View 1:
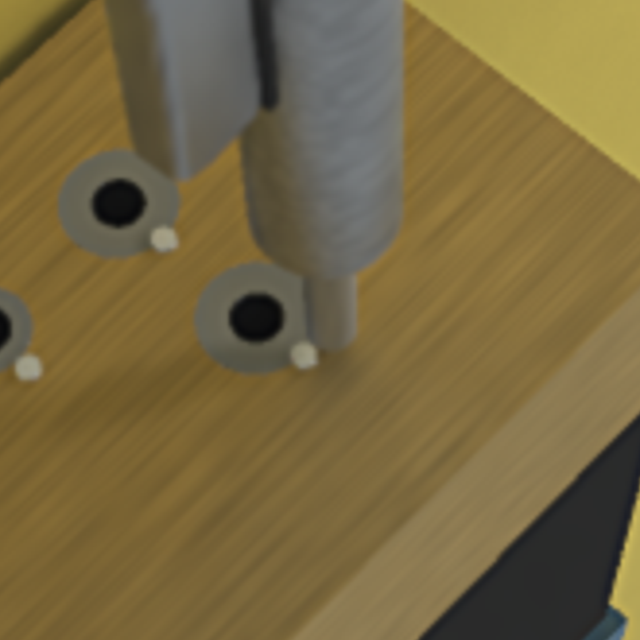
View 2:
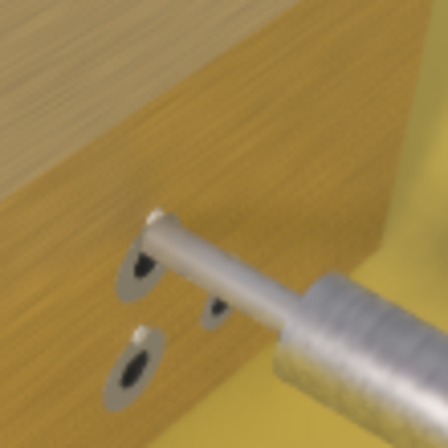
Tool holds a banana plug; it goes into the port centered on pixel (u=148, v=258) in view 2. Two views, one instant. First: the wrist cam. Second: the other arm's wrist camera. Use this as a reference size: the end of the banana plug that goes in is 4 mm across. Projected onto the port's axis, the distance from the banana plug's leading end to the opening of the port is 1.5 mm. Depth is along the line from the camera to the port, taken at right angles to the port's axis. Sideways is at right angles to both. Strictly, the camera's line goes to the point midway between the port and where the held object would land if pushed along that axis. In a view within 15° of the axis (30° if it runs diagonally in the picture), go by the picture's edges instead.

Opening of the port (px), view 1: (256, 318)
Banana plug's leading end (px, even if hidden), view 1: (331, 331)
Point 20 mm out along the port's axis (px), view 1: (244, 180)
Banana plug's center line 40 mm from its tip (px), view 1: (314, 20)
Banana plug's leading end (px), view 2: (150, 232)
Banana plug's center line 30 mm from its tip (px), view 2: (420, 390)
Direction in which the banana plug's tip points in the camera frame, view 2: [-0.78, -0.39, 0.48]
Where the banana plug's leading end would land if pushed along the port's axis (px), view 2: (137, 225)
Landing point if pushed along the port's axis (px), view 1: (332, 340)

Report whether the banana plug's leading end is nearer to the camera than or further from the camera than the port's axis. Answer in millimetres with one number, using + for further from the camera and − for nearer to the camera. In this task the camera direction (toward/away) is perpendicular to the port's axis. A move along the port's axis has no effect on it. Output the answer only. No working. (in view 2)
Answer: -5.8

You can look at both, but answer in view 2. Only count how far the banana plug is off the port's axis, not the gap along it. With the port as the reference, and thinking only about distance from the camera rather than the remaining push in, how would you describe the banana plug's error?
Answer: Closer to the camera than the target

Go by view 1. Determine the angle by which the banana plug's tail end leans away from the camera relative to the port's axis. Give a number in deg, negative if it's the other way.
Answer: -0.1

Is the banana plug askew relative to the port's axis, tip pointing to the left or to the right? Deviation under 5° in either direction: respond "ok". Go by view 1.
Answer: ok

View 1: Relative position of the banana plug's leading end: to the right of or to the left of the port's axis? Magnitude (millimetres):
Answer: Right, 5.8 mm

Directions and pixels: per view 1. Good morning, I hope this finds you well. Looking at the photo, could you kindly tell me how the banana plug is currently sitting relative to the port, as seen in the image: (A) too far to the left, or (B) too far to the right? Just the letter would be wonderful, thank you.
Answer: B
